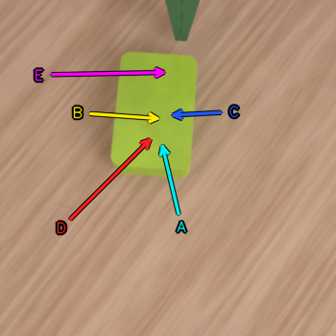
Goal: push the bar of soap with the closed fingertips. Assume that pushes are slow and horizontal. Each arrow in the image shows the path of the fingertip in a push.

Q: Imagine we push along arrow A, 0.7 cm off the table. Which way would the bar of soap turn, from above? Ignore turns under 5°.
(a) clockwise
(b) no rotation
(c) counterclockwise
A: b
